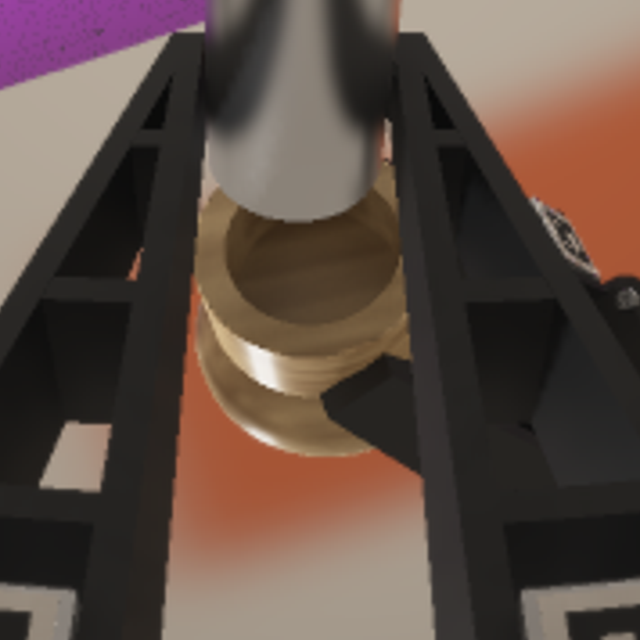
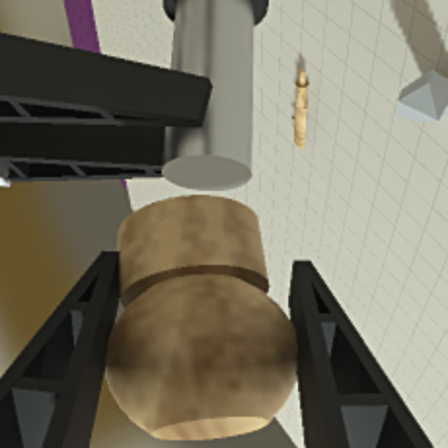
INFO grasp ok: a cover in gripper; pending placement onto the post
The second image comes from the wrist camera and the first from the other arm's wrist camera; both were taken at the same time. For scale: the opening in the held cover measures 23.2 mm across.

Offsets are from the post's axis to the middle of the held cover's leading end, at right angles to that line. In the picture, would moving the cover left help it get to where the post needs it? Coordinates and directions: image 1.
Yes

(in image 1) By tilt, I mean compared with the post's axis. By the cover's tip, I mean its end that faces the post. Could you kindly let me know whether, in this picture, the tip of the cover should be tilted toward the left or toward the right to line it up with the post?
The tip should be tilted toward the right.

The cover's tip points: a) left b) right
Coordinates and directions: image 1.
a

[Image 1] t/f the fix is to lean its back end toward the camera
true

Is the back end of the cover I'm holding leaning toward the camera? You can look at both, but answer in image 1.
No.

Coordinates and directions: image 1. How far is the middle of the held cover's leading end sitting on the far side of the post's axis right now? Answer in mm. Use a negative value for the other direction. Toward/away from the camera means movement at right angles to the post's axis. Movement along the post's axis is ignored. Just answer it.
-3

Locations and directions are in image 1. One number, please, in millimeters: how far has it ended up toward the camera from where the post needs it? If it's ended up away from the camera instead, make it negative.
+3 mm
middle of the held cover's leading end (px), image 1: (312, 244)
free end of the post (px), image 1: (294, 153)
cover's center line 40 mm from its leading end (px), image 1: (331, 351)
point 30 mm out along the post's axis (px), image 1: (287, 290)
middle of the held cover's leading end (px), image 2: (188, 231)
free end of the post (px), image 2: (206, 174)
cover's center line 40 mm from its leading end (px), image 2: (207, 404)
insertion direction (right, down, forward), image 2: [0.04, -0.89, 0.45]
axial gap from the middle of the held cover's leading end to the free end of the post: 15 mm
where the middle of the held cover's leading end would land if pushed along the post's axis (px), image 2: (192, 170)
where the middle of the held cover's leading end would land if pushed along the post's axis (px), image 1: (318, 171)

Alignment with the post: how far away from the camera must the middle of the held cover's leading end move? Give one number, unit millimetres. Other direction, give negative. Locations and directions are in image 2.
2

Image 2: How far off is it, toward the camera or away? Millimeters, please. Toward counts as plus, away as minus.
+2 mm
